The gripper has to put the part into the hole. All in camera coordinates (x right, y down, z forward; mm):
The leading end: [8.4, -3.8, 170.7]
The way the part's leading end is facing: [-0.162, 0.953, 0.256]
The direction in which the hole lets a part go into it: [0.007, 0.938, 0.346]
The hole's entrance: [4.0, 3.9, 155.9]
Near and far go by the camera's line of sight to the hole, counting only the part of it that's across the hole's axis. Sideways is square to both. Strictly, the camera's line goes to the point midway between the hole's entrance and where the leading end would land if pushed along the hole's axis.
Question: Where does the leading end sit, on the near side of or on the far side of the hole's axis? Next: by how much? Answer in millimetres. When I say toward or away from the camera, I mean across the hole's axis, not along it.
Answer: far side, 16.7 mm

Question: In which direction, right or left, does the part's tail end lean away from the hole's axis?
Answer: right

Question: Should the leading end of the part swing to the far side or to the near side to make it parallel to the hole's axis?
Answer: far side

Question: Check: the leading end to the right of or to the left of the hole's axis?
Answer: right
